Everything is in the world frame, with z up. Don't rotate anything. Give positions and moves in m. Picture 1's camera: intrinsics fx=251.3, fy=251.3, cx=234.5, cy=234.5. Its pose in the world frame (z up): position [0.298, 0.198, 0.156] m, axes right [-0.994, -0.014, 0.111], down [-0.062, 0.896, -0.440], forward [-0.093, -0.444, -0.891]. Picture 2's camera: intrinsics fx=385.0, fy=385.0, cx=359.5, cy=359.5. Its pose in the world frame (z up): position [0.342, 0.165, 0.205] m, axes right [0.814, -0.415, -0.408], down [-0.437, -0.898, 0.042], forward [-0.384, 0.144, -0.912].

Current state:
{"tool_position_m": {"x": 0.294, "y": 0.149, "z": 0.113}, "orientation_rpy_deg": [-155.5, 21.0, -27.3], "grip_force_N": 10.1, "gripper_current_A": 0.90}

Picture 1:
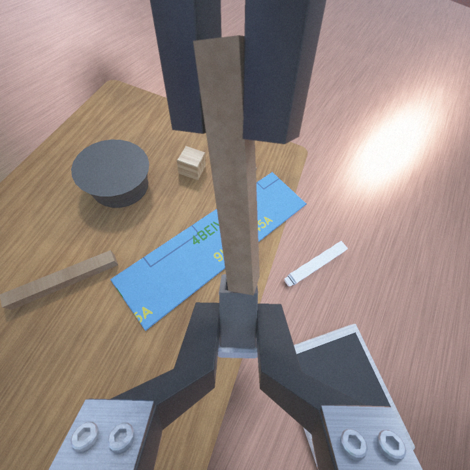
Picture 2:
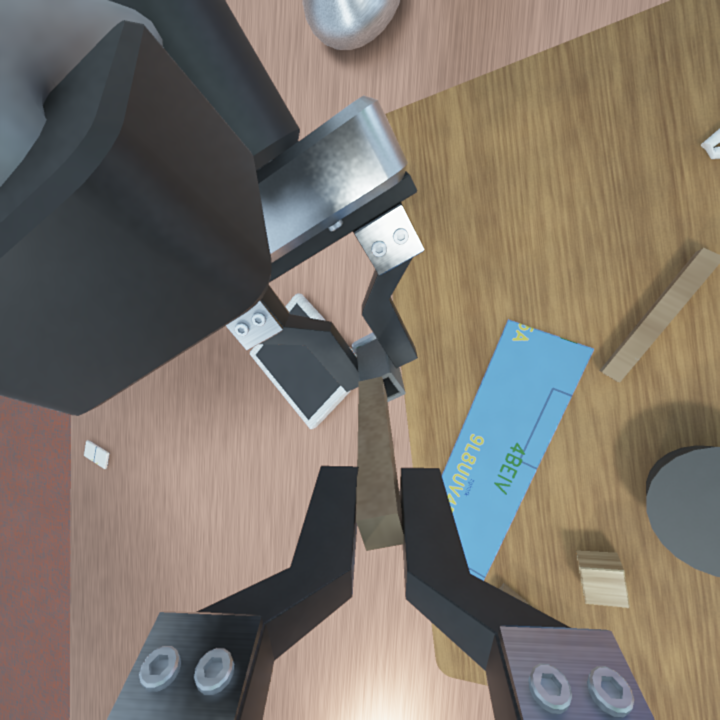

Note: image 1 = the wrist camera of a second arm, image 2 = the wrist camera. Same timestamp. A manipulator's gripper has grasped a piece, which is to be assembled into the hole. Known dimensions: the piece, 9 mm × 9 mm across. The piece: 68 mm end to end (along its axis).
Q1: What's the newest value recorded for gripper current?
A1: 0.90 A
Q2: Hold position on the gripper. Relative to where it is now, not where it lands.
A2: {"x": 0.000, "y": 0.000, "z": 0.000}
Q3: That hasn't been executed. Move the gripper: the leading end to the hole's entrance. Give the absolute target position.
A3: {"x": 0.295, "y": 0.147, "z": 0.107}
